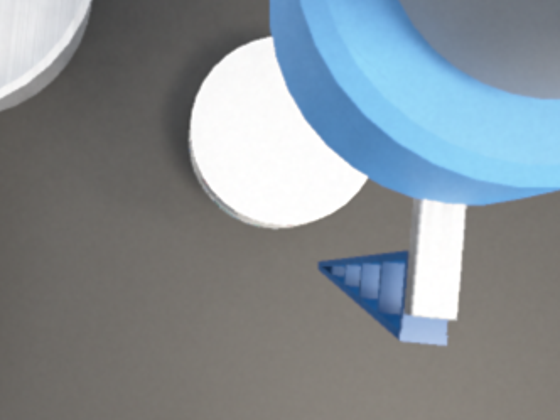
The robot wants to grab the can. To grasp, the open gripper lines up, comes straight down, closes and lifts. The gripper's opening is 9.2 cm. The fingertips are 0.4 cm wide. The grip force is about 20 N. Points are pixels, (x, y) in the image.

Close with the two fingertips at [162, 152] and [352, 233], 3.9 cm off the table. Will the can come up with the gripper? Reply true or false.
false
